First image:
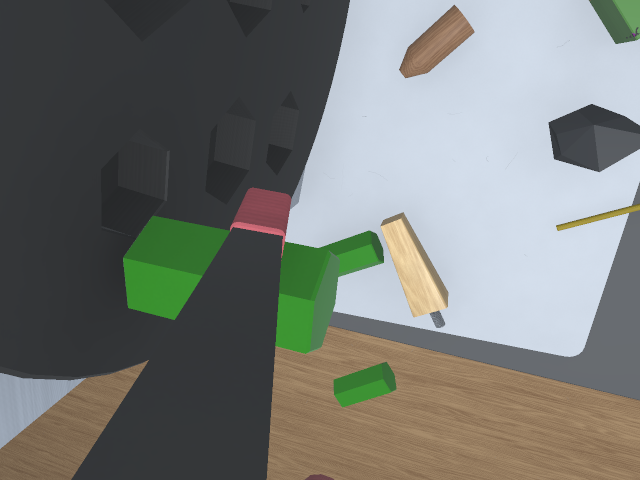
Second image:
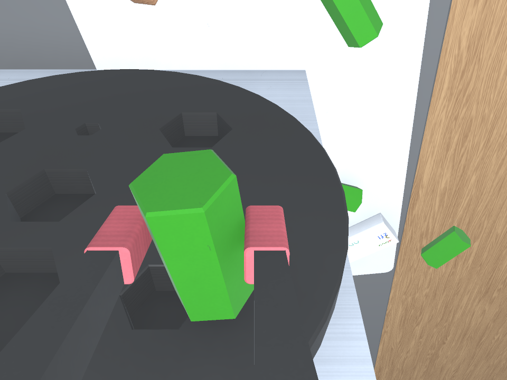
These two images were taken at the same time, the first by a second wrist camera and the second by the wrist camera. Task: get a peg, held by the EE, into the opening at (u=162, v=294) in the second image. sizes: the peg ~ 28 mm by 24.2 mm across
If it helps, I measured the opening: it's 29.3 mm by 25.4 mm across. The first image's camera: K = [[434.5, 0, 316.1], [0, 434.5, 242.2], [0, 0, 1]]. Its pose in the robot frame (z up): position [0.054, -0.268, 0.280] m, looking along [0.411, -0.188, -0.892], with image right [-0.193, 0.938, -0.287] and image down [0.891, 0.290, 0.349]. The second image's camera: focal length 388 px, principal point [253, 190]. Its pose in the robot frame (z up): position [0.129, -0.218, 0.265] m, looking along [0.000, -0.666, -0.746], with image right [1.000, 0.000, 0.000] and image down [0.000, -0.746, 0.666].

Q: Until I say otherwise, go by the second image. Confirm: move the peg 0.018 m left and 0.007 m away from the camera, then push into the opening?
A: No. Tilt the peg's tail end 7 degrees right, pivoting on its tip. Then make that move, and guide it straight in.
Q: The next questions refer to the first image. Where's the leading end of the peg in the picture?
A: [153, 263]
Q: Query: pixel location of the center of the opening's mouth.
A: [138, 187]
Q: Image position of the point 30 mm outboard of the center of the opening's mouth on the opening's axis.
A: [242, 219]
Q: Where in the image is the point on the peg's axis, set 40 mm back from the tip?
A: [292, 295]
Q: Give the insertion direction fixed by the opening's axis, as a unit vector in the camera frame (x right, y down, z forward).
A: [-0.94, -0.29, 0.19]
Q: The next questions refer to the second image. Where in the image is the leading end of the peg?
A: [216, 288]
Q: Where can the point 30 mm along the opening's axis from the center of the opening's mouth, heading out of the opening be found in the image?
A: [146, 238]
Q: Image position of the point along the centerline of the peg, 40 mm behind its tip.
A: [189, 203]
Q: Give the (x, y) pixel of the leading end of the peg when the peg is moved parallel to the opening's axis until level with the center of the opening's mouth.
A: [217, 299]
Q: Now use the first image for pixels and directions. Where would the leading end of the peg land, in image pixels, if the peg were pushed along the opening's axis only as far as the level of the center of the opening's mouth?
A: [132, 256]
